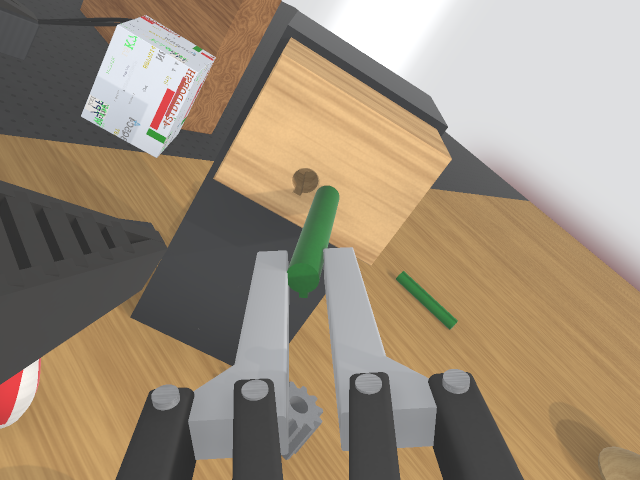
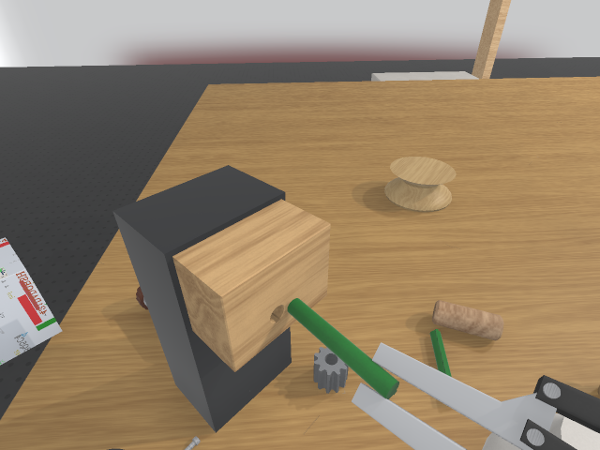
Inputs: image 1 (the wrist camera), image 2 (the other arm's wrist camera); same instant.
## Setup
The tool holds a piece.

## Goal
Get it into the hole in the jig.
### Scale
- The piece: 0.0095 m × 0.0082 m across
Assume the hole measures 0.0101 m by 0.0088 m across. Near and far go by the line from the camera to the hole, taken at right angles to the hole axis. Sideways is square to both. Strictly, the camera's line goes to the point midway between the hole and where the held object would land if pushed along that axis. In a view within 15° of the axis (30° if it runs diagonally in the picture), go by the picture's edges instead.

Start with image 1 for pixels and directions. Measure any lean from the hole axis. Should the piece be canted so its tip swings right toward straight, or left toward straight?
Left
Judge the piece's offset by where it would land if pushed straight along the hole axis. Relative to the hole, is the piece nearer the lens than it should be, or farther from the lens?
Farther
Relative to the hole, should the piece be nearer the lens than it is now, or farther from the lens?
Nearer
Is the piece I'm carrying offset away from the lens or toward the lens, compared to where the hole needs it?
It's offset away from the lens.
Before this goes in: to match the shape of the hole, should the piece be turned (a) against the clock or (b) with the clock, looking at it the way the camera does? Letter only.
b
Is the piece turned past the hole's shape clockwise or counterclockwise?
counterclockwise
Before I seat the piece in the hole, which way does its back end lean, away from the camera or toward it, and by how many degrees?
Toward the camera, by 3 degrees.
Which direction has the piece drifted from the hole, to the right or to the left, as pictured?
It has drifted to the right.
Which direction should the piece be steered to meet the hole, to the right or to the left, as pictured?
It should be steered to the left.
